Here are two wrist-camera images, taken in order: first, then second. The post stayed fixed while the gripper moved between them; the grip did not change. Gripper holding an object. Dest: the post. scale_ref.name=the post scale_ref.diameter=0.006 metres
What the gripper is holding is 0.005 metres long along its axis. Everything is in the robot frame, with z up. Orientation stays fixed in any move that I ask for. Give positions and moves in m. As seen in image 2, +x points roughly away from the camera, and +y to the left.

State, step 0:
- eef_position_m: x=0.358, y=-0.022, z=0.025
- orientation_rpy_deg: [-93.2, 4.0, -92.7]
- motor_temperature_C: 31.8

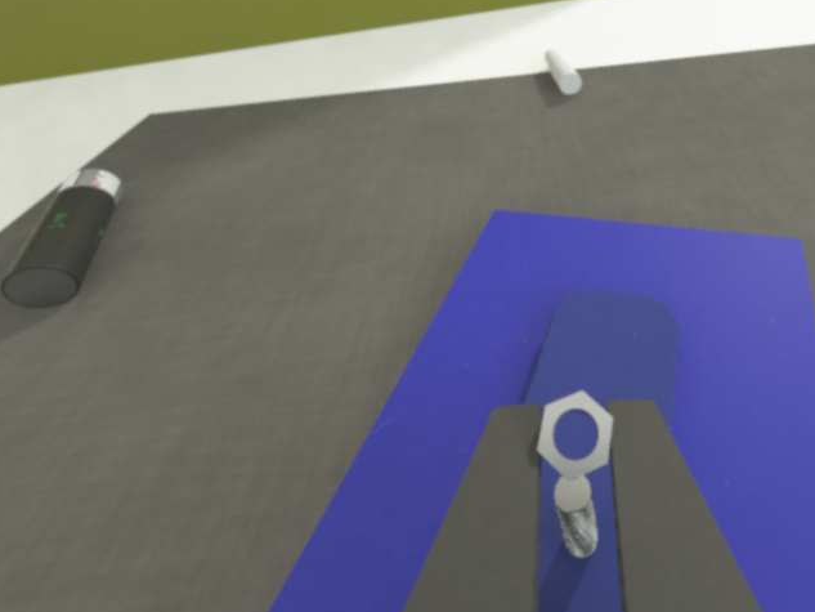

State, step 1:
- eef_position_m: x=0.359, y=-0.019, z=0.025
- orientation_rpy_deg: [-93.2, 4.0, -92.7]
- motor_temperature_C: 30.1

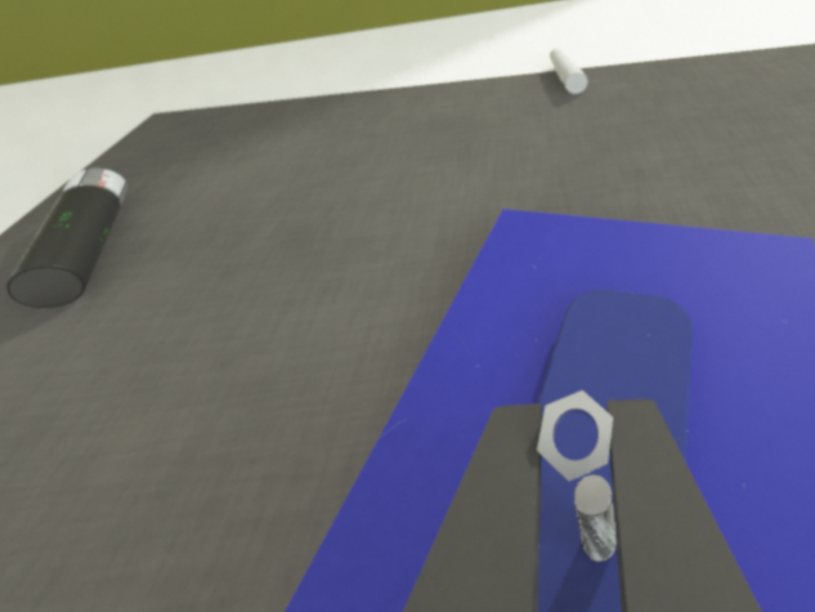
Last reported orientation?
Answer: [-93.2, 4.0, -92.7]
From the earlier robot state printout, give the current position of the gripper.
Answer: x=0.359, y=-0.019, z=0.025
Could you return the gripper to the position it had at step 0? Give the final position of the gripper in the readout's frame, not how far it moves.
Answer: x=0.358, y=-0.022, z=0.025
